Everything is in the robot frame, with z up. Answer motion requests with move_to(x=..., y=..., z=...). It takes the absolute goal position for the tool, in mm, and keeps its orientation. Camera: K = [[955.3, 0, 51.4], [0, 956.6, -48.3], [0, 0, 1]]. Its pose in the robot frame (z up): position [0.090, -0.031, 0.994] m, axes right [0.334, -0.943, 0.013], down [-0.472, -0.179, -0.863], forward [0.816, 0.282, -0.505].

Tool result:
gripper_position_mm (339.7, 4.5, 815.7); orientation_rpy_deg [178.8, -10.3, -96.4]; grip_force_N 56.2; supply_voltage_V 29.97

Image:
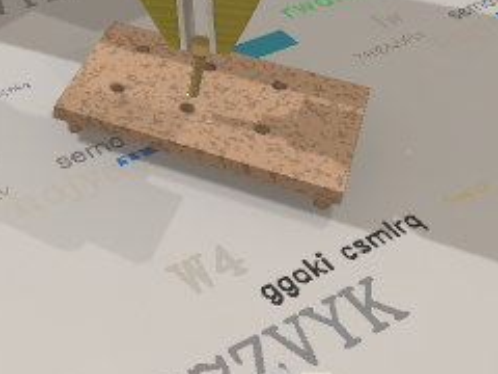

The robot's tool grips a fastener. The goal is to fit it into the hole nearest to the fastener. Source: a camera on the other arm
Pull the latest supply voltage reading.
29.97 V
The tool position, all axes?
(339.7, 4.5, 815.7)
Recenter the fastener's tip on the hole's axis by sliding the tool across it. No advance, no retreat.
move_to(x=341.5, y=5.8, z=815.7)
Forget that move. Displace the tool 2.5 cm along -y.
move_to(x=339.7, y=-20.5, z=815.7)
